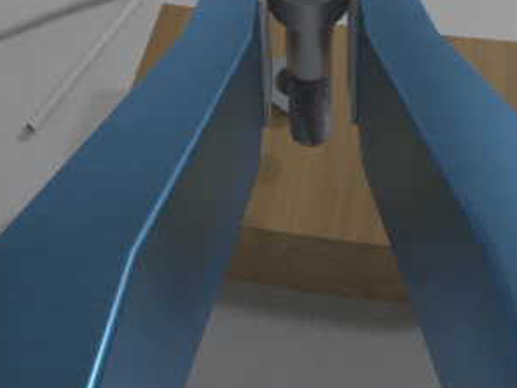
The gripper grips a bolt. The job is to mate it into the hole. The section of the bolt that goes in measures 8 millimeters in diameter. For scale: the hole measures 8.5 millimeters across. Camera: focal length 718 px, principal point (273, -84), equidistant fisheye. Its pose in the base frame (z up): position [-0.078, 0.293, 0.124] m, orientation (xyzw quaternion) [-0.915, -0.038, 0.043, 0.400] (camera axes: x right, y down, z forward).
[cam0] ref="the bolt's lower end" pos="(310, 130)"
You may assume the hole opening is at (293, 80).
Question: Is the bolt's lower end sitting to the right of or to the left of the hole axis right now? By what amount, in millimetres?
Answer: Right, 3.1 mm

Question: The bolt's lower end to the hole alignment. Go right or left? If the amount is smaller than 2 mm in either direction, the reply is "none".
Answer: Left

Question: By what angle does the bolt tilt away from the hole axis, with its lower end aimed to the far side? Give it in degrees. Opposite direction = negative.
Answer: 0

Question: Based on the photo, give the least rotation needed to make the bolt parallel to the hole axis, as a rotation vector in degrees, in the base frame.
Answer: [0, 0, 0]

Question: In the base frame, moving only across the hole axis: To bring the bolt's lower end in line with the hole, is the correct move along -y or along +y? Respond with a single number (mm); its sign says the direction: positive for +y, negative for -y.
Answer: 19.4

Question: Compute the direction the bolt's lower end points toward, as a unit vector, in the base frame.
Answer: [0.00, 0.00, -1.00]

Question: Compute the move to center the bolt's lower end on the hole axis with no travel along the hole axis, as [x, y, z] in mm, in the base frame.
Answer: [-5.2, 19.4, 0.0]

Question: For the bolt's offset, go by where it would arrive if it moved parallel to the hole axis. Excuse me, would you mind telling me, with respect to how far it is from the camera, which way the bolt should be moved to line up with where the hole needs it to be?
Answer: Farther from the camera

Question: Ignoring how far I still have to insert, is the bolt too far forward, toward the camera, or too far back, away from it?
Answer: It's too far forward.
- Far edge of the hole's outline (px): (293, 65)
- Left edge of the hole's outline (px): (274, 81)
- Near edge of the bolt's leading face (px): (311, 147)
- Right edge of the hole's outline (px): (312, 80)
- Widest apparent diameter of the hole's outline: 38 px
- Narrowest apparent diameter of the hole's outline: 31 px
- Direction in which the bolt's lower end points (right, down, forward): [0.05, 0.74, 0.68]
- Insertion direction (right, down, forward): [0.05, 0.74, 0.68]
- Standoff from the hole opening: 11.7 mm
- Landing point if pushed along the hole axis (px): (310, 158)
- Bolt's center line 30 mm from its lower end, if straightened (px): (308, 35)
